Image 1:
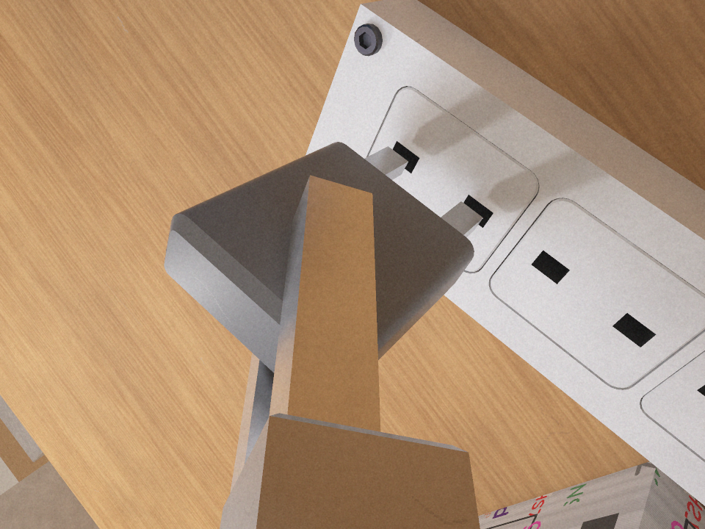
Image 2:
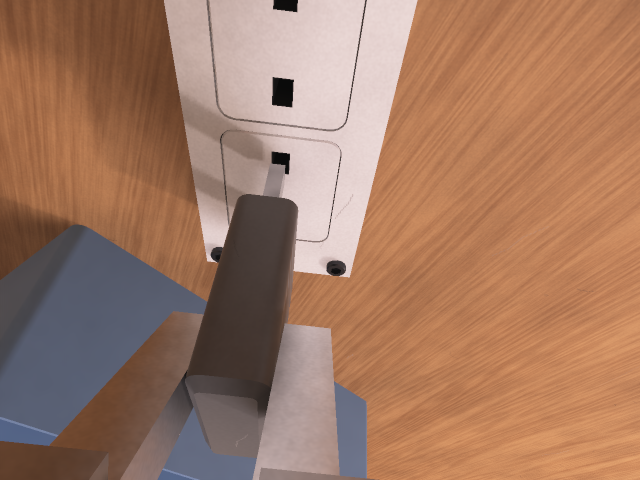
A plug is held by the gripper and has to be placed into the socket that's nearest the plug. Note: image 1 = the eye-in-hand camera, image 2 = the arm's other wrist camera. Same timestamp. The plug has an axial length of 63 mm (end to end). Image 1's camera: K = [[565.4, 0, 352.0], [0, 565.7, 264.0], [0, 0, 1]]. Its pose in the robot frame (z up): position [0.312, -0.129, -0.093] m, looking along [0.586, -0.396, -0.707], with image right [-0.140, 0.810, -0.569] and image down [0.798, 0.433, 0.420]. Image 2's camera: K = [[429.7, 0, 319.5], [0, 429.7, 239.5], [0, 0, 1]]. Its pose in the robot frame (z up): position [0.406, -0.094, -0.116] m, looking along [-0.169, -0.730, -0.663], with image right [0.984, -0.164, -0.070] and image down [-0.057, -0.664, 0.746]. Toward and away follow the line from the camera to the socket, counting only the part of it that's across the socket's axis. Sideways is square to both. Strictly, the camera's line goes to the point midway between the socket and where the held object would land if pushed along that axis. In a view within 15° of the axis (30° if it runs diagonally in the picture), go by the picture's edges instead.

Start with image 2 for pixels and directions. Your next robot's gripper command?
It's lined up and straight, so guide it straight in.

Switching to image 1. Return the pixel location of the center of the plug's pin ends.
[431, 186]

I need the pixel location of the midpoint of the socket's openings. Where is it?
[439, 183]

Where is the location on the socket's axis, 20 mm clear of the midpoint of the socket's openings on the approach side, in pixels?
[396, 213]

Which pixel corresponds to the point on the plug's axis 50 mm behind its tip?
[295, 280]

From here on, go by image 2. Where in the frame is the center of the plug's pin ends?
[277, 202]

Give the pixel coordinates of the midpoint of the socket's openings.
[279, 192]

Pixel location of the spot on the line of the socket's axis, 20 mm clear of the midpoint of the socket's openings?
[269, 244]

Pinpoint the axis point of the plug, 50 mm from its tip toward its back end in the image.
[244, 365]

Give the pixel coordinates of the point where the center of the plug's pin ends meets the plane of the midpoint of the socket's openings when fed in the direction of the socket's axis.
[278, 193]

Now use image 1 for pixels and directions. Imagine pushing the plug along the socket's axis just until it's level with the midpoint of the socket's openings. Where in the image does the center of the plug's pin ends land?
[438, 182]
